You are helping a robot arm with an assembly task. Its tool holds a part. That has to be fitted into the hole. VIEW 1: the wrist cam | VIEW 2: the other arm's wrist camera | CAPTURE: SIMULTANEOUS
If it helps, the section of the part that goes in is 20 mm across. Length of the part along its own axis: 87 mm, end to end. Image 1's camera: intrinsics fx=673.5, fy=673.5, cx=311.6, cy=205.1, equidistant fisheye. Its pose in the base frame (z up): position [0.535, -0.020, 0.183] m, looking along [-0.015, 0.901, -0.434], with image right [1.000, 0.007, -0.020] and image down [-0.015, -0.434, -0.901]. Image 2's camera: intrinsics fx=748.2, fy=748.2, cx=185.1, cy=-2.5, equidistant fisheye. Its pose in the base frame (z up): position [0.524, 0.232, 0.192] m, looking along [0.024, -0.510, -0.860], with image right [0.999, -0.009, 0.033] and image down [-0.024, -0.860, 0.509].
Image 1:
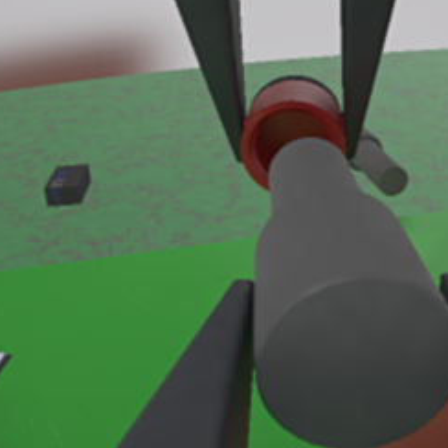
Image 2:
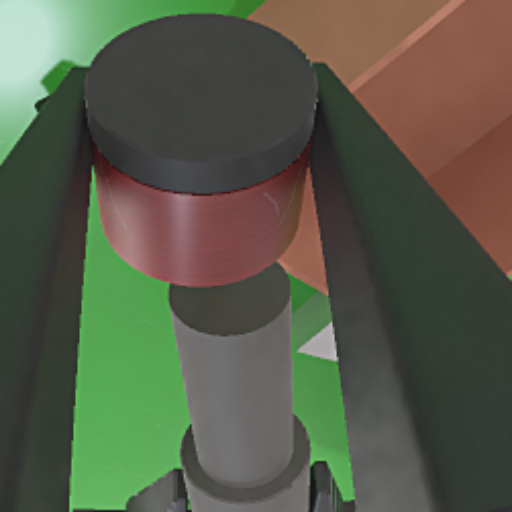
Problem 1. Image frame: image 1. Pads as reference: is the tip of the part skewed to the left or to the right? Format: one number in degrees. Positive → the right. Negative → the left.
-5.4

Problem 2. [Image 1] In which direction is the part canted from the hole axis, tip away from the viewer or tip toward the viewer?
Away

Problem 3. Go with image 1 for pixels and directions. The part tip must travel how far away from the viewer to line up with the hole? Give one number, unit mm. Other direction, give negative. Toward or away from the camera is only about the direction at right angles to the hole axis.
1.6

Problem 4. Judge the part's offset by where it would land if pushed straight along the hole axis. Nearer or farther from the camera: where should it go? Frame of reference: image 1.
farther

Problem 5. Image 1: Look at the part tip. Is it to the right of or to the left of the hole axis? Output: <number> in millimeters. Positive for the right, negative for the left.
4.7

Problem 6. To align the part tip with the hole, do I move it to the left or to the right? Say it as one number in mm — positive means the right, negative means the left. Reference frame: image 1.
-4.7

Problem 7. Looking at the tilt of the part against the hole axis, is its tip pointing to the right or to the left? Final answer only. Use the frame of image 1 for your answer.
Left

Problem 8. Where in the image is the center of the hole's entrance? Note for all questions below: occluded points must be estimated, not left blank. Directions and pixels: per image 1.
[292, 150]

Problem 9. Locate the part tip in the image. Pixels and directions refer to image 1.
[309, 177]

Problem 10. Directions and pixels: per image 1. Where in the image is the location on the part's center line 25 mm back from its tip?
[318, 211]

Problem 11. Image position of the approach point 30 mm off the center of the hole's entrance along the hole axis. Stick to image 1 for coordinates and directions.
[288, 200]

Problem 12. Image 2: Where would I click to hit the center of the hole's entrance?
[200, 205]

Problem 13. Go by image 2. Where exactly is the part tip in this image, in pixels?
[229, 289]

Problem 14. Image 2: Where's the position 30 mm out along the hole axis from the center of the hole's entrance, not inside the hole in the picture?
[199, 317]

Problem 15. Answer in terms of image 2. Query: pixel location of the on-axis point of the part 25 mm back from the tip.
[238, 378]

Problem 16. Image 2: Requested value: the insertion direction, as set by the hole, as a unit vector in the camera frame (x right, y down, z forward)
[-0.01, -0.84, -0.54]

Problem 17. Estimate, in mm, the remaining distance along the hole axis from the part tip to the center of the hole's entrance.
20.0 mm

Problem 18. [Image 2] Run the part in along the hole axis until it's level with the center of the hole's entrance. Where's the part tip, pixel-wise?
[234, 210]

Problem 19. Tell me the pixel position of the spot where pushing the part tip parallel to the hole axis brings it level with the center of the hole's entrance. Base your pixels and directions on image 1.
[310, 145]

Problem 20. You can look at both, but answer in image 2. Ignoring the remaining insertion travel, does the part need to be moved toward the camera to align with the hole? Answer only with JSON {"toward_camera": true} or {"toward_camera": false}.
{"toward_camera": false}

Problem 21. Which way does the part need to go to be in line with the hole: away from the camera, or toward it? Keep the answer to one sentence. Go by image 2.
It needs to go away from the camera.
